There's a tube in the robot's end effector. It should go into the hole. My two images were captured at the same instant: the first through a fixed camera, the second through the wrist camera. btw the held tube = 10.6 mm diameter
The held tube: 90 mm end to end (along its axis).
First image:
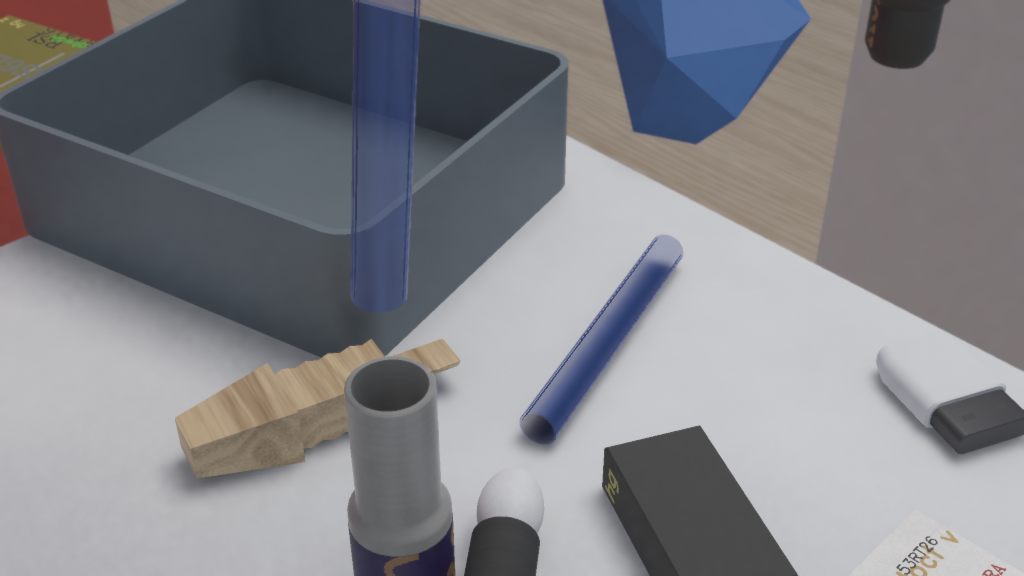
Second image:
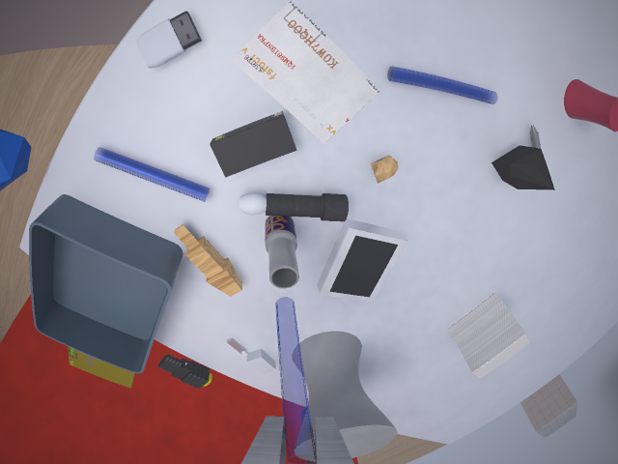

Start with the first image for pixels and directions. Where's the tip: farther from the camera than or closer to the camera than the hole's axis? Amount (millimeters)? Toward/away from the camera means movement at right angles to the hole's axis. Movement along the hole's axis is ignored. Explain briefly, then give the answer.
The first image: tip at (378, 295), hole at (390, 384)
The second image: tip at (284, 304), hole at (284, 278)
Let g be the gap along the axis, d the offset away from the first image's camera, and s the offset to the right in the first image
s ≈ -0.8 mm
In the first image it looks 17.0 mm out along the axis: 0.75 g + 0.66 d = 17.0
In the second image it looks -1.2 mm across the axis (right is positive): -0.99 d - 0.1 s = -1.2
Solving: g = 21.5 mm, d = 1.3 mm
Final answer: 1.3 mm farther
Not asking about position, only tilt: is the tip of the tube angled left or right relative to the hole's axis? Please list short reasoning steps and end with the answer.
Tip at (378, 295)
50 mm back along its center line: (385, 53)
If it were straight, that would be at (359, 52)
The difference has a component of 26.2 px right
At about 6.11 px/mm, that's 26.2 / 6.11 = 4.3 mm
Its back end leans asin(4.3 / 50) = 5° that way, so its tip points left
Final answer: left
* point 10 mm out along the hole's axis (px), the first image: (387, 345)
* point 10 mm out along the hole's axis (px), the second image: (285, 289)
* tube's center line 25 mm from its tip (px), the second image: (288, 336)
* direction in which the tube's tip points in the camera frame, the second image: [-0.12, -0.45, 0.88]
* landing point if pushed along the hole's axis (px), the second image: (282, 279)
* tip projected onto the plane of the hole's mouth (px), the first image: (385, 381)
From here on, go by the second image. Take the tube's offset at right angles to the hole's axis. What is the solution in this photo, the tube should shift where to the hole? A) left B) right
B
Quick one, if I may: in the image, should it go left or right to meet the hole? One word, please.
right
